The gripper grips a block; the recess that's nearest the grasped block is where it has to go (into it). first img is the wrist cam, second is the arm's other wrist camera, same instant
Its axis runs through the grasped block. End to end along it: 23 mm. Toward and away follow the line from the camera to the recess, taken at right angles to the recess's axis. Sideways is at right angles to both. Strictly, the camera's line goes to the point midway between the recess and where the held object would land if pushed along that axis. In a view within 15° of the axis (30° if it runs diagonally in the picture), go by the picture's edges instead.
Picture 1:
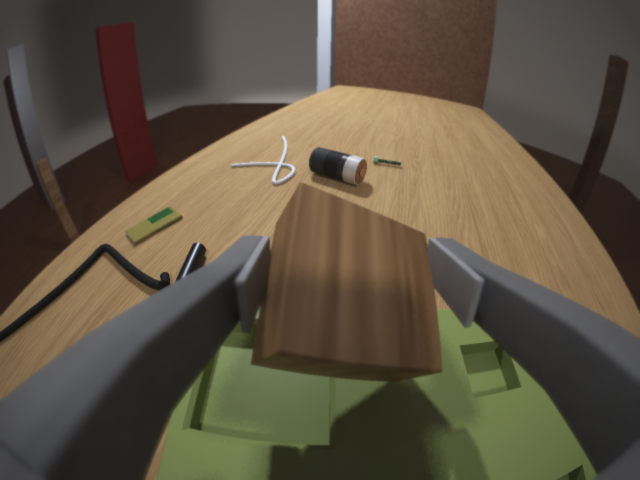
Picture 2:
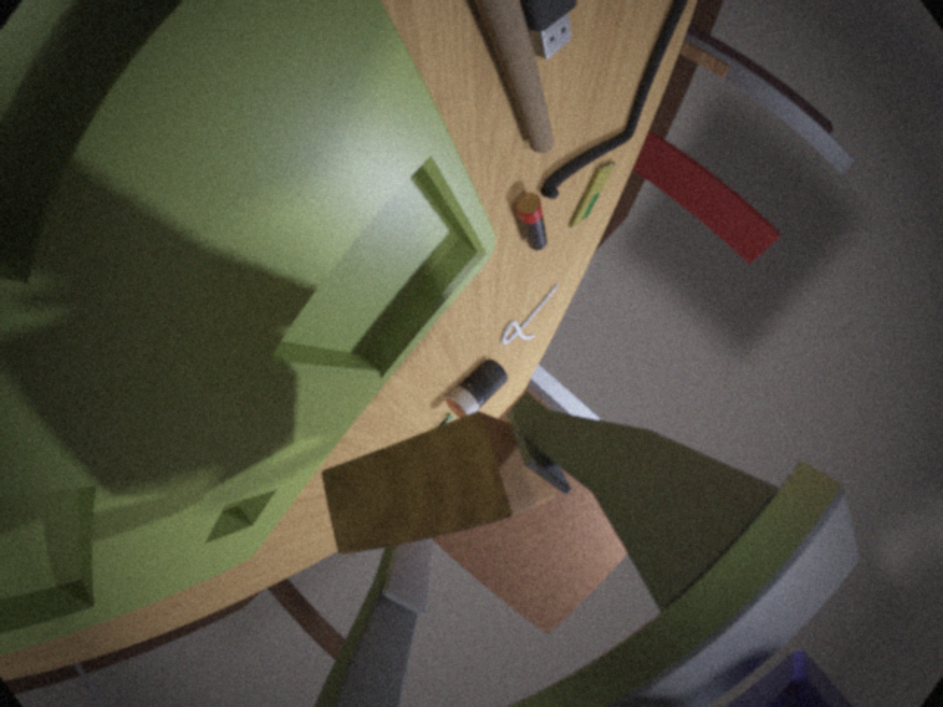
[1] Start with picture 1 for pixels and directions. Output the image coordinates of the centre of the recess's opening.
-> (263, 376)
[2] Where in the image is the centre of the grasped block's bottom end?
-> (333, 304)
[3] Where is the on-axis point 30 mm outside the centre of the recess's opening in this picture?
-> (249, 338)
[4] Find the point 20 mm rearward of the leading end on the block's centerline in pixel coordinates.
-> (368, 281)
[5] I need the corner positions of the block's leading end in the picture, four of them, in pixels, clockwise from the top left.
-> (276, 226), (386, 263), (390, 380), (252, 362)
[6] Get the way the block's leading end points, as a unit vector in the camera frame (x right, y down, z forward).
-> [-0.44, 0.50, 0.75]
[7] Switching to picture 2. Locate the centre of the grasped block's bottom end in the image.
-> (437, 451)
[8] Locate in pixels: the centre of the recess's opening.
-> (396, 297)
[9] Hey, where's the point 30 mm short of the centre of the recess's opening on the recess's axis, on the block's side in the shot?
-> (477, 371)
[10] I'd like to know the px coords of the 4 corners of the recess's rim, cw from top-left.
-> (427, 167), (482, 255), (381, 374), (271, 366)
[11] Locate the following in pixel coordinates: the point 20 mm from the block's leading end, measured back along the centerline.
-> (456, 517)
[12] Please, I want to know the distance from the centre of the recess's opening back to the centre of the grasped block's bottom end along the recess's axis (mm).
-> 34.4 mm
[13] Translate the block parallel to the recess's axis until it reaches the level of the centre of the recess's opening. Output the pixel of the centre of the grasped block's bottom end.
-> (360, 371)
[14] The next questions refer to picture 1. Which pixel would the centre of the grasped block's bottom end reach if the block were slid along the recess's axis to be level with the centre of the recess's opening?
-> (329, 354)
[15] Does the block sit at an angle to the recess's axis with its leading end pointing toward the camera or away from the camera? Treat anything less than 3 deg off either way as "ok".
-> Away
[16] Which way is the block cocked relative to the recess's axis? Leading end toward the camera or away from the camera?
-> Away
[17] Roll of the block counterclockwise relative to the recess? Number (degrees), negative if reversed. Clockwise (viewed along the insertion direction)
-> 1
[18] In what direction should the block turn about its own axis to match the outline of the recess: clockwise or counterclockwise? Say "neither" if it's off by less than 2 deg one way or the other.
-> neither
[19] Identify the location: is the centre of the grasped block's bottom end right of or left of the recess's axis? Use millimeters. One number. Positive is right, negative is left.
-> 28.2
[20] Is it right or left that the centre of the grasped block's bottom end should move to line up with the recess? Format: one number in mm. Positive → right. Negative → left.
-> -28.2
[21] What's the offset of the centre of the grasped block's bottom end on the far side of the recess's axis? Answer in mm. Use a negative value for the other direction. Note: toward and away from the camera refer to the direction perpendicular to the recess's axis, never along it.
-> 7.0
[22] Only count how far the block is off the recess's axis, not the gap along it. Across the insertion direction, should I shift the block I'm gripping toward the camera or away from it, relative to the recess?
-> I should shift it toward the camera.
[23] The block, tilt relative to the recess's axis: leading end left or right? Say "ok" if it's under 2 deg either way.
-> Left
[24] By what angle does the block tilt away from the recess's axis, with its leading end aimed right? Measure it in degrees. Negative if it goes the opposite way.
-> -22
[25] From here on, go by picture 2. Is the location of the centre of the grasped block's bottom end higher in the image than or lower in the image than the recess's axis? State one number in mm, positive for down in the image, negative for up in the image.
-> 22.7
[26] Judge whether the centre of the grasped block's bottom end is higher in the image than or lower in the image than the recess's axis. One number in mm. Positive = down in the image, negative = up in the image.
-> 22.7
